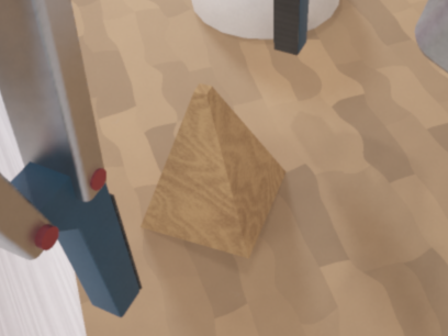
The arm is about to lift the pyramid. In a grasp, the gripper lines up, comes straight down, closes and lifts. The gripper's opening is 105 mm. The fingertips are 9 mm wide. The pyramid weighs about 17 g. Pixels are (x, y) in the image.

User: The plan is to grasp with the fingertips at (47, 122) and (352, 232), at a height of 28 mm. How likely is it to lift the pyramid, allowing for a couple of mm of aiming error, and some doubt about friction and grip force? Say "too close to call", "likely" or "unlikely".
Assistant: unlikely
